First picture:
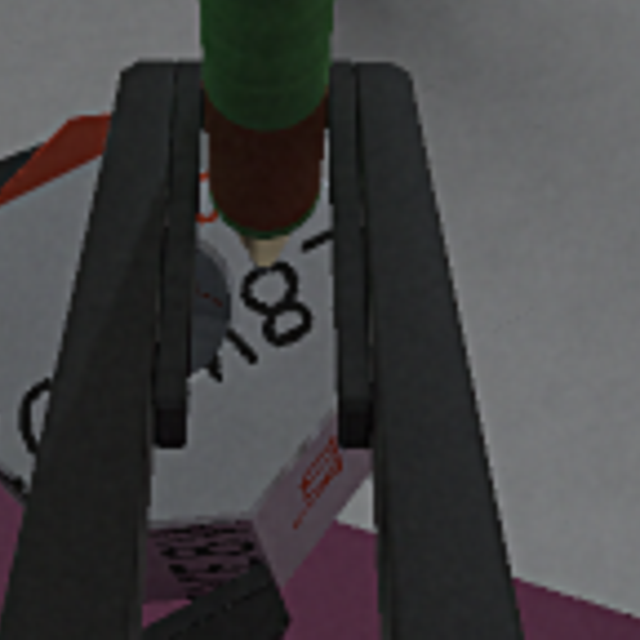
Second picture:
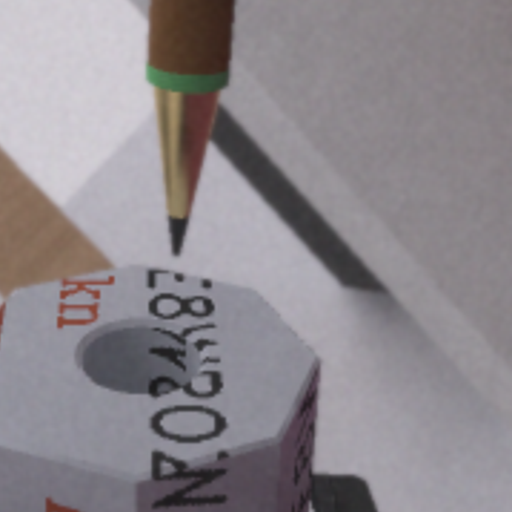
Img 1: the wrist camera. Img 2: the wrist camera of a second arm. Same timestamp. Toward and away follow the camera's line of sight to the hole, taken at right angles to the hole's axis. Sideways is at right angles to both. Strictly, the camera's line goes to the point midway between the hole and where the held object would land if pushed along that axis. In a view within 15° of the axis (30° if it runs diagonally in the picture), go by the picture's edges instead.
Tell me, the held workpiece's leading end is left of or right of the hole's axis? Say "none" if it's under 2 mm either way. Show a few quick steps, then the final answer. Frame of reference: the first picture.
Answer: Leading end at [264, 271], hole at [158, 308]
Gap along the axis ≈ 8.0 mm
Pushed straight in, it lands at [271, 297]
Its miss has a component of 109.8 px right
Scale that way ≈ 9.7 px/mm
Offset = 109.8 / 9.7 = 11.3 mm
Final answer: Right
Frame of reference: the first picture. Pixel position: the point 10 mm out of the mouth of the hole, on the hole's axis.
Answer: [145, 275]
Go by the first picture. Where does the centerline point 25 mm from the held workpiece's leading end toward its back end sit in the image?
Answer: [264, 177]
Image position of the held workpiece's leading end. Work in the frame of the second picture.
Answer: [176, 255]
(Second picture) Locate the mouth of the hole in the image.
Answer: [141, 354]
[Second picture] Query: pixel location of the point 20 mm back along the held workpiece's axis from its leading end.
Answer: [185, 108]
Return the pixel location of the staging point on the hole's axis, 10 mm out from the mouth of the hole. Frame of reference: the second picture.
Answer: [141, 285]
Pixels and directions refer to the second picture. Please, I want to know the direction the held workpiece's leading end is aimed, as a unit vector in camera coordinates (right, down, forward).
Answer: [-0.05, 0.93, 0.36]
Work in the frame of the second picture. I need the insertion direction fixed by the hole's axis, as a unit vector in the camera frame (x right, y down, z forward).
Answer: [0.00, 0.90, 0.44]
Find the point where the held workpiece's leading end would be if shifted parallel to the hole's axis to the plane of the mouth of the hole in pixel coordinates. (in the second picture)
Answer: [175, 307]
